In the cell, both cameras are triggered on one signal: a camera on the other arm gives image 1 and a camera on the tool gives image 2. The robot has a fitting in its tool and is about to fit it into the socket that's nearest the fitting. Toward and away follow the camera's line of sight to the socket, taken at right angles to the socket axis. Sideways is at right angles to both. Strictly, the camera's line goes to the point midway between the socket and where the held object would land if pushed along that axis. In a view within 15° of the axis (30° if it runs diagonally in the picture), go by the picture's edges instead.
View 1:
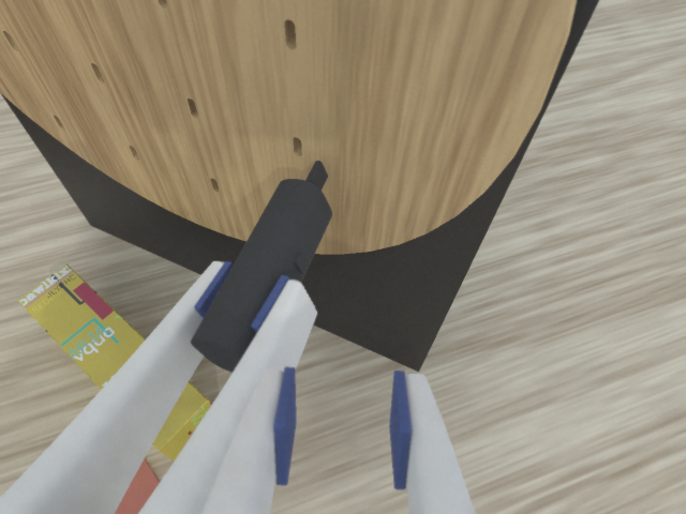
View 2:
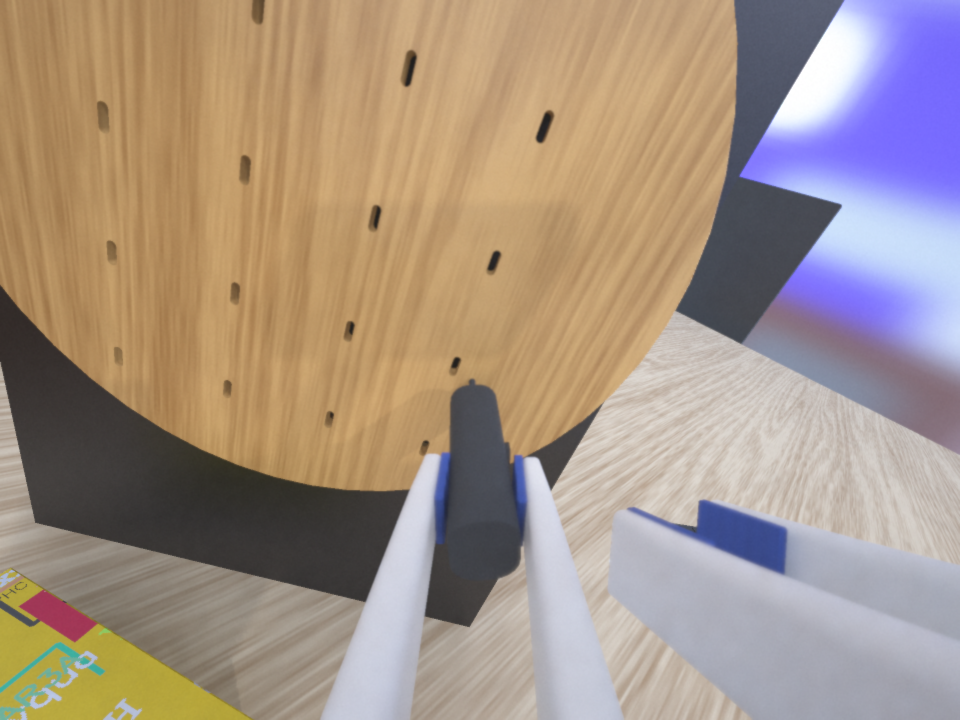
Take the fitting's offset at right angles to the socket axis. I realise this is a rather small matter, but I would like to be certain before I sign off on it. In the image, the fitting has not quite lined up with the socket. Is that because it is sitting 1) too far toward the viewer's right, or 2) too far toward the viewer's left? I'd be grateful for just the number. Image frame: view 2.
1

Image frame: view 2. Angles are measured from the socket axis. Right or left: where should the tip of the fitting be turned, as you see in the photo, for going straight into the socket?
right

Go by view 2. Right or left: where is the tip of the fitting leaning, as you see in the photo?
left

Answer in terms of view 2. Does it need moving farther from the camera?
No.

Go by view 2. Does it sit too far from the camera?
Yes.

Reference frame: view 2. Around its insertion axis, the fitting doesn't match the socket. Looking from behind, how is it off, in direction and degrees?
Counter-clockwise by 21°
